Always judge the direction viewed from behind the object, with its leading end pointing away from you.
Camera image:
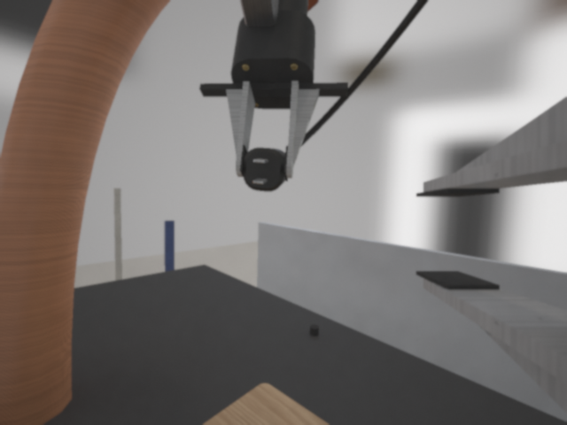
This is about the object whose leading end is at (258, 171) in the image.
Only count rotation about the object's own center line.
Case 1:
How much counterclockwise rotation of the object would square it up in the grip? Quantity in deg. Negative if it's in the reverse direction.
-3.7
